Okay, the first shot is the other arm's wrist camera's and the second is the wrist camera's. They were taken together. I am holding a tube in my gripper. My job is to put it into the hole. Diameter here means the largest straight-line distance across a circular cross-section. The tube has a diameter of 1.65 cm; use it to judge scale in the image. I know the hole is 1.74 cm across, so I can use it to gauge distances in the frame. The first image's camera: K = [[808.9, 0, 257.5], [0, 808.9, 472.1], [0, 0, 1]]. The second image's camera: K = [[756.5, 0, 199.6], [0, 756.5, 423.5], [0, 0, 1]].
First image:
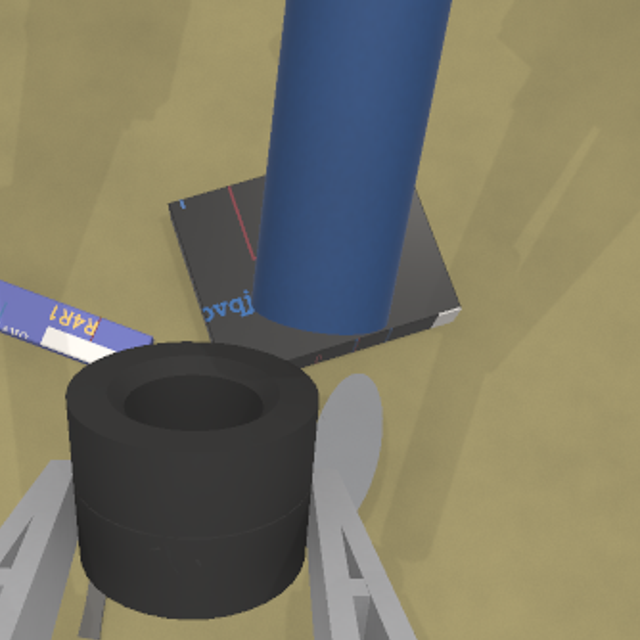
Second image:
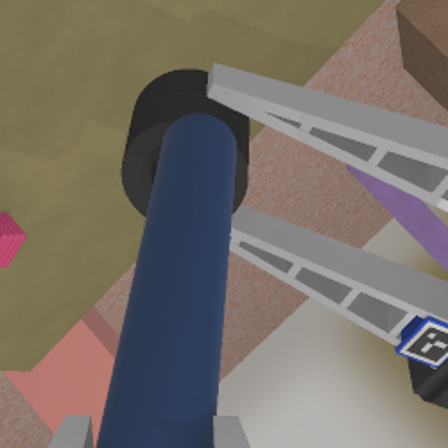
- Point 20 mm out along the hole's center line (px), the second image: (178, 230)
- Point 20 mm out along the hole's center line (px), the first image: (194, 226)
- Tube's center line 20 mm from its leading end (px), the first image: (347, 132)
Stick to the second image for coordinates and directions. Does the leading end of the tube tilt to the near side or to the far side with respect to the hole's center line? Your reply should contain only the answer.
Far side
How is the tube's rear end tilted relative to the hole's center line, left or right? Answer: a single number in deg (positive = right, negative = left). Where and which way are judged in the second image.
-1
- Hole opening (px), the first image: (194, 389)
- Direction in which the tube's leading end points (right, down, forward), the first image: [-0.12, 0.87, 0.48]
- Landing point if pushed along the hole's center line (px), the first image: (312, 387)
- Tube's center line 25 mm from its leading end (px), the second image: (190, 210)
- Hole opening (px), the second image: (184, 179)
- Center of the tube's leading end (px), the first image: (319, 311)
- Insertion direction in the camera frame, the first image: [-0.04, 0.85, 0.52]
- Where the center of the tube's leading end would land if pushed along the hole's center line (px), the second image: (202, 125)
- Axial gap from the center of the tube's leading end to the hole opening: 10.1 mm
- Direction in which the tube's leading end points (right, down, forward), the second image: [0.07, -0.73, 0.68]
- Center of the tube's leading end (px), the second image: (199, 149)
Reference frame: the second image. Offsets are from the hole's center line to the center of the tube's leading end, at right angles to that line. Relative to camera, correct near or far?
Far
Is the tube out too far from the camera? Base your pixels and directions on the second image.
No
